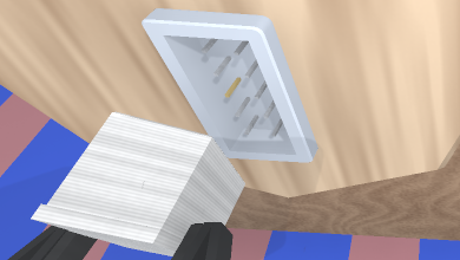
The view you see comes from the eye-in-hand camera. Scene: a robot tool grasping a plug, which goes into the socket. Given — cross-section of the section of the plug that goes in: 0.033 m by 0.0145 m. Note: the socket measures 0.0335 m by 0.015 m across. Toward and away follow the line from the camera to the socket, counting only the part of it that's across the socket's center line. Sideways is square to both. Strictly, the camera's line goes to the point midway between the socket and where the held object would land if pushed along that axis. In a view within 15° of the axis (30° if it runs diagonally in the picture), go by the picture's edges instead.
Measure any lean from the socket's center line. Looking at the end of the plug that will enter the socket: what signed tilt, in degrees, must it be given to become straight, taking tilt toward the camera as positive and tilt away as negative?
-18°

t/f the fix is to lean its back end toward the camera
true

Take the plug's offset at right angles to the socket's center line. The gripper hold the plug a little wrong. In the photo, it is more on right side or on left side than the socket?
Left side

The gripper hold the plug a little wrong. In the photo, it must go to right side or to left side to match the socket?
Right side

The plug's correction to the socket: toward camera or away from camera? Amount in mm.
Toward camera, 5.3 mm.
